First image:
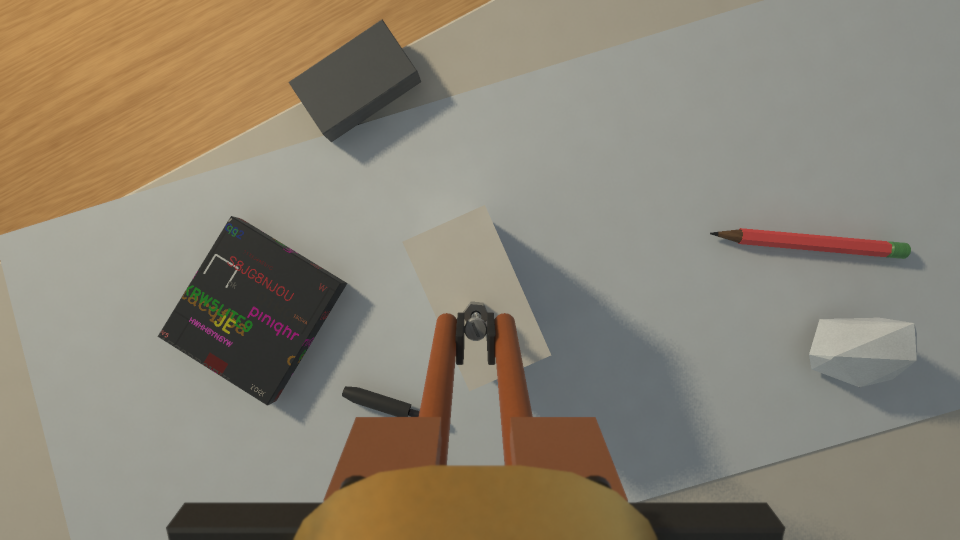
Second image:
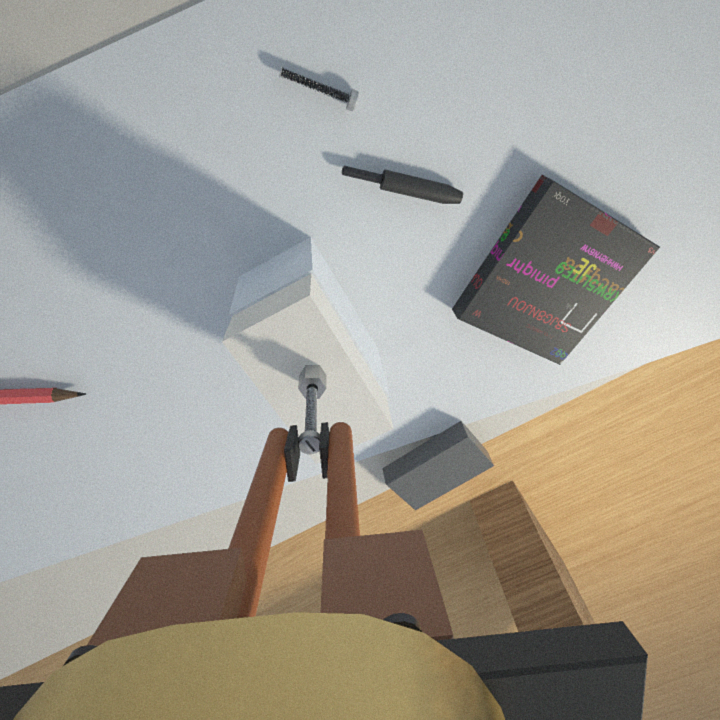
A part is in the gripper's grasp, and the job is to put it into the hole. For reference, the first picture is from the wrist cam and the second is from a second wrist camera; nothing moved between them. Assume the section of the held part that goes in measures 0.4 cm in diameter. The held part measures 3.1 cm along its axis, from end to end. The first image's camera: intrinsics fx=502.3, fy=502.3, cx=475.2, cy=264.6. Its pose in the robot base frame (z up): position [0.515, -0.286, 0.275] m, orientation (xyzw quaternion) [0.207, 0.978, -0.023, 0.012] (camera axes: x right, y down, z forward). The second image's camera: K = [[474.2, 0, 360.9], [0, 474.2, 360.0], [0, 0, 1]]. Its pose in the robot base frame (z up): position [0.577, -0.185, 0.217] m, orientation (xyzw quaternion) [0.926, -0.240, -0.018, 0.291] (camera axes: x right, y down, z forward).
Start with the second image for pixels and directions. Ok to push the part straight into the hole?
Yes. It's lined up and straight, so push it straight in.
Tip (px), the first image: (476, 317)
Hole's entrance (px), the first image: (475, 316)
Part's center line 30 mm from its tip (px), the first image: (475, 329)
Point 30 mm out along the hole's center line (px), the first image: (475, 328)
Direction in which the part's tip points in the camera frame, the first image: [0.01, -0.03, 1.00]
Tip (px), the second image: (311, 391)
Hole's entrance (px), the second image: (312, 388)
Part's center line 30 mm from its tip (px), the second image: (310, 444)
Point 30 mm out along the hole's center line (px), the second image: (310, 439)
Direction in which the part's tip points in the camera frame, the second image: [-0.07, -0.49, 0.87]
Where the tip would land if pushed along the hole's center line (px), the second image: (312, 388)
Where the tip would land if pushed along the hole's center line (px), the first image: (476, 316)
